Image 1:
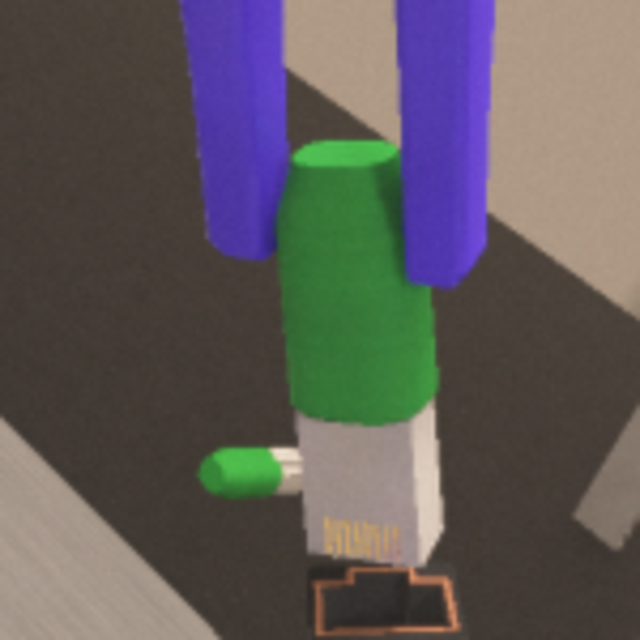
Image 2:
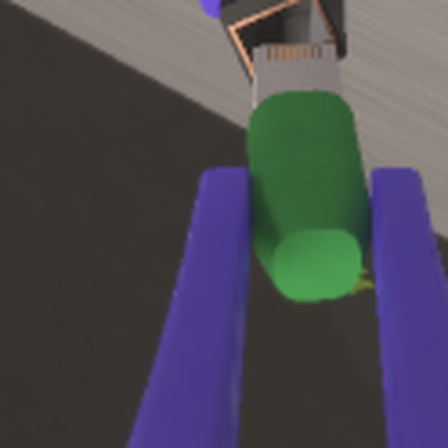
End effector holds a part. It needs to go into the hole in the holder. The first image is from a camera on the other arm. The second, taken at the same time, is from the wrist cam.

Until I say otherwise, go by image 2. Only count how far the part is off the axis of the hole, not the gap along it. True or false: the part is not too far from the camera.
False

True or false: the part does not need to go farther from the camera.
True

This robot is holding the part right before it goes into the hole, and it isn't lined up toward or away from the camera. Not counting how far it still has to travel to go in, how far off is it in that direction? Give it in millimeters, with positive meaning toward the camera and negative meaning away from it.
-1.8 mm

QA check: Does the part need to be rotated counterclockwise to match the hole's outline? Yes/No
Yes

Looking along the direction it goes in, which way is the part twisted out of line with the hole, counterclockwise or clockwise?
It's twisted 24.0° clockwise out of line.

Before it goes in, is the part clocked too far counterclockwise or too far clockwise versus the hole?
clockwise

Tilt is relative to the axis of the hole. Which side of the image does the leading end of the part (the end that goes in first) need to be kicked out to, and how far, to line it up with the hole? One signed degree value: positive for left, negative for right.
-4.4°

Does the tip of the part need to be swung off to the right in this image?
Yes.

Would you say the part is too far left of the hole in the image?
No

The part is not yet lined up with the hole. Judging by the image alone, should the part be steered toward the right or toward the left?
Toward the left

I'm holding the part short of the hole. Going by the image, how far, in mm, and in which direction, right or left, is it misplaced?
1.7 mm, right

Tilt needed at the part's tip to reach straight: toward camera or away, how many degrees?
Toward, 2.0°

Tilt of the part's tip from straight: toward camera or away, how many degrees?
Away, 2.0°
